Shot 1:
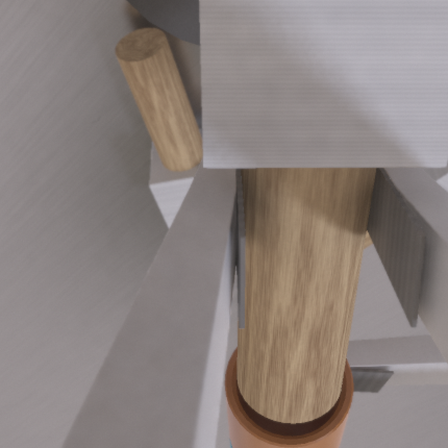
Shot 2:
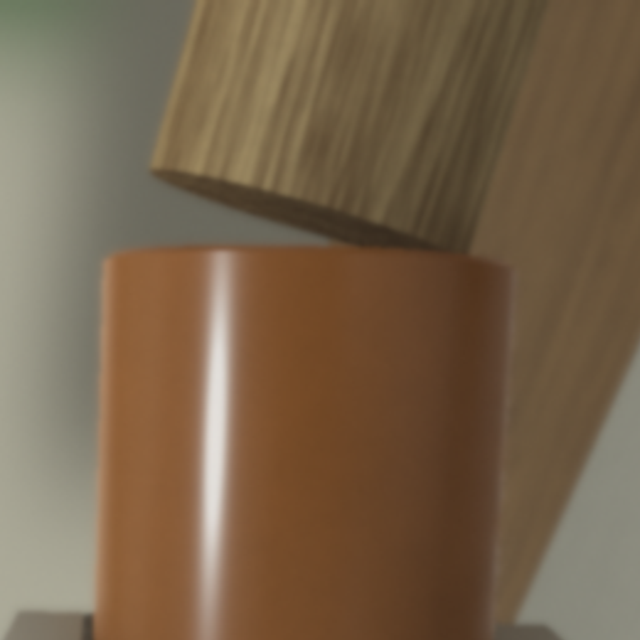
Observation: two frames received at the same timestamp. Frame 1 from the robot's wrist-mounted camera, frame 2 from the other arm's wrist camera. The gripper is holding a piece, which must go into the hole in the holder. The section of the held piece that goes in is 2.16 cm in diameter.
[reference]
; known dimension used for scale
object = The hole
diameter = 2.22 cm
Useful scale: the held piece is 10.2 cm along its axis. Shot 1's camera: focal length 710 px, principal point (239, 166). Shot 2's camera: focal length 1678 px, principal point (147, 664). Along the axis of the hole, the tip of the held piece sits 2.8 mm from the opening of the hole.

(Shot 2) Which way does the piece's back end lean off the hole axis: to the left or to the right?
Right

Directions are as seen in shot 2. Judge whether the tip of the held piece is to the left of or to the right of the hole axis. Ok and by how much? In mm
0 mm

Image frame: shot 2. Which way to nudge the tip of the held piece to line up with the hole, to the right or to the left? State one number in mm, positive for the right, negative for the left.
0

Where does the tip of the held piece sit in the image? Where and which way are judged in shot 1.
(289, 376)

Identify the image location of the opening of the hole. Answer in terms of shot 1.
(288, 380)

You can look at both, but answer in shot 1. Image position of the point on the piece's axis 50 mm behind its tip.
(305, 187)

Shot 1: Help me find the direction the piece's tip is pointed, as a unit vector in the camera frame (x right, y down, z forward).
[-0.01, 0.80, 0.60]

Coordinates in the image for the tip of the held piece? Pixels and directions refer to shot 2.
(306, 218)

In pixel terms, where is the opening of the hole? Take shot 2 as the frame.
(308, 261)

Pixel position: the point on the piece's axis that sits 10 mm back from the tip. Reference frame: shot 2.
(352, 64)

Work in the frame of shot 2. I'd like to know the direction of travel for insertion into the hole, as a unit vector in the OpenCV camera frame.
[-0.03, 0.99, 0.16]

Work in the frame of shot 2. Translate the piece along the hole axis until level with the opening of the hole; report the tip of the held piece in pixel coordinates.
(304, 261)

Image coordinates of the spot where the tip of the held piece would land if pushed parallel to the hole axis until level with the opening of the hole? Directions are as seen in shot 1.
(288, 382)
